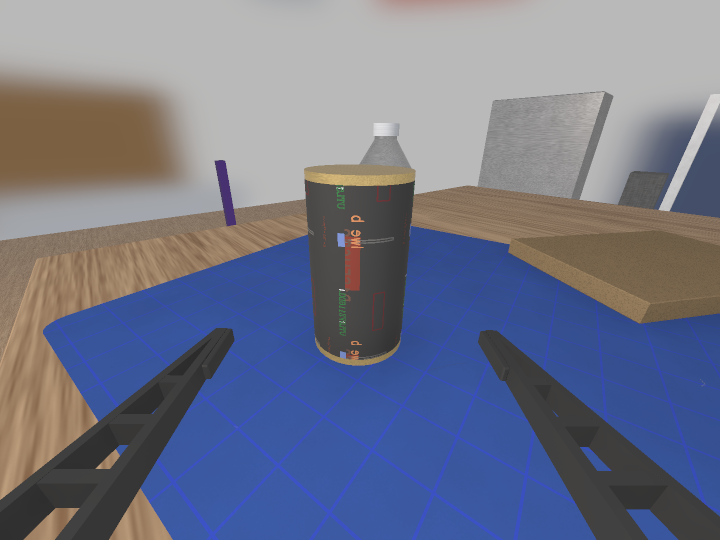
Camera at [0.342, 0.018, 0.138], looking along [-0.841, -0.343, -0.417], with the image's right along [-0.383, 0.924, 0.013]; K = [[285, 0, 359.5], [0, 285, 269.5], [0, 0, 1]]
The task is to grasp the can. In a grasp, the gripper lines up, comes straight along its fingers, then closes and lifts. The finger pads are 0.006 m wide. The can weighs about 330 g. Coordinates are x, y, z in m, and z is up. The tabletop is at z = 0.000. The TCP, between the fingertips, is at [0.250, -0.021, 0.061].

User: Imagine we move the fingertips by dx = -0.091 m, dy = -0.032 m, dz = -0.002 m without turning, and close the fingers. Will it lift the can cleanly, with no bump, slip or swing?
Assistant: Yes

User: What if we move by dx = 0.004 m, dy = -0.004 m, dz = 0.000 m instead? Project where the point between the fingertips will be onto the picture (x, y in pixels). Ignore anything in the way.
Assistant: [344, 337]

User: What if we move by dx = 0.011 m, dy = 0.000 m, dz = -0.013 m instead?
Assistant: [346, 374]

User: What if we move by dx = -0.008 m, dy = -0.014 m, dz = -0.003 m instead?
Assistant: [336, 324]

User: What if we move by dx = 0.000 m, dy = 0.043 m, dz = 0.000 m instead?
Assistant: [460, 363]

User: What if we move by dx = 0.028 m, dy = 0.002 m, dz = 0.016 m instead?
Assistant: [330, 345]

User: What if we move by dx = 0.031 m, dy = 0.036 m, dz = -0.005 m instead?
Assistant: [423, 436]

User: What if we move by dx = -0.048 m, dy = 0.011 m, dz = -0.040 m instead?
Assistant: [403, 347]

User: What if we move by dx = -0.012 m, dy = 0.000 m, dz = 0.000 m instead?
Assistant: [366, 321]
